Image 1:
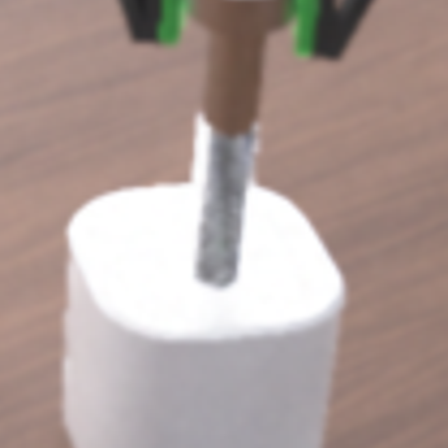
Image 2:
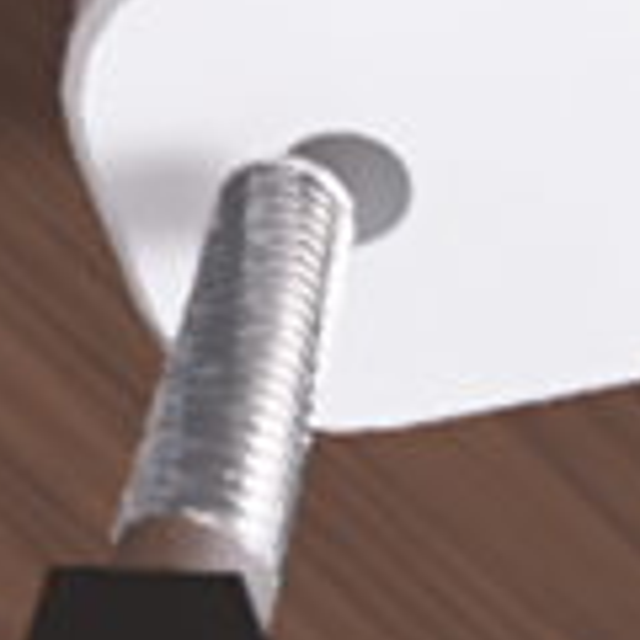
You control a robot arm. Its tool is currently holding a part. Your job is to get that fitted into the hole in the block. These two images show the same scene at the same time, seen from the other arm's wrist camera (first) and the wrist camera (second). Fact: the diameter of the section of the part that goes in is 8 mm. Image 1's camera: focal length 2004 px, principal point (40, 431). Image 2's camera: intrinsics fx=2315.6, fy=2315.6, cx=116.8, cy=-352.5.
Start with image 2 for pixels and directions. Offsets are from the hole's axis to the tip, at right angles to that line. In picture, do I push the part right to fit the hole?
Yes
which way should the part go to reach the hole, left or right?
right
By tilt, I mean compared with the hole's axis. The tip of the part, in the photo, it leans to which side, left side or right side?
right
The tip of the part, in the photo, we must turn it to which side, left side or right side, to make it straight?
left
